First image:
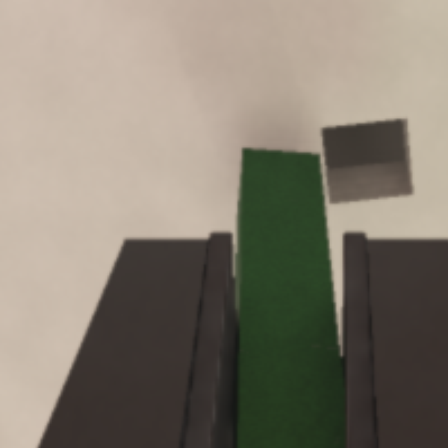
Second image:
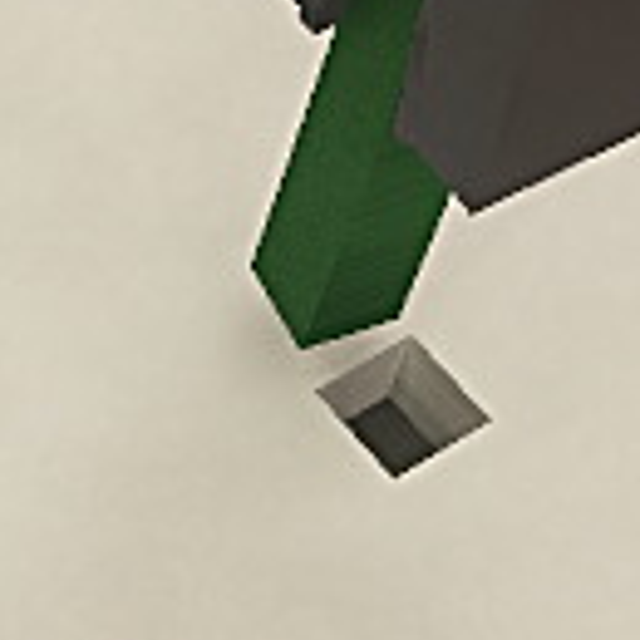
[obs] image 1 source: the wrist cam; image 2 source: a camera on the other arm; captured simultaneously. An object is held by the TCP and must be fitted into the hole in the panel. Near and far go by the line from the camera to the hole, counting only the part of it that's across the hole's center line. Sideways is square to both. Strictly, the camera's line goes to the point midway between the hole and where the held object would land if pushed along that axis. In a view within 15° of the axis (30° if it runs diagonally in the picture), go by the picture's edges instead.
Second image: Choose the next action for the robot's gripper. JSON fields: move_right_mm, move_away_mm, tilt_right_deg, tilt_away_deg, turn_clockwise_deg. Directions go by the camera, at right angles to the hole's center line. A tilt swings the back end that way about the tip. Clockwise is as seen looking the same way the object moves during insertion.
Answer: {"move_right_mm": 7.3, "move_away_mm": -4.9, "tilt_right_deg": -1, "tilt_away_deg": -2, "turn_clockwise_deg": -12}
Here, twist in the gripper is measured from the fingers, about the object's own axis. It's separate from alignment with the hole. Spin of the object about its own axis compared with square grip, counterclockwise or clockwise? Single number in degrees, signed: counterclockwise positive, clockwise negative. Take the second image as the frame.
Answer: -6
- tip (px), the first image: (277, 186)
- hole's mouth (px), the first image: (367, 161)
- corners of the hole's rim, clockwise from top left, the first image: (320, 127), (407, 117), (413, 194), (329, 204)
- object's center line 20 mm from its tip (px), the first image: (281, 283)
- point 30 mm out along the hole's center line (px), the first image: (395, 325)
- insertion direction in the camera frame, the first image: [-0.05, -0.46, 0.88]
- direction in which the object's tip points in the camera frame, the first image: [-0.04, -0.42, 0.90]
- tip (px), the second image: (324, 292)
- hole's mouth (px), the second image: (402, 405)
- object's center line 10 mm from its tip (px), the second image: (358, 203)
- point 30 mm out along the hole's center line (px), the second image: (506, 140)
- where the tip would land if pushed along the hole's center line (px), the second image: (316, 314)
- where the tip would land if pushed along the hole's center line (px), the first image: (277, 173)
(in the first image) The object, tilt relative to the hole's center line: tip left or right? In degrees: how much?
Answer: 0°
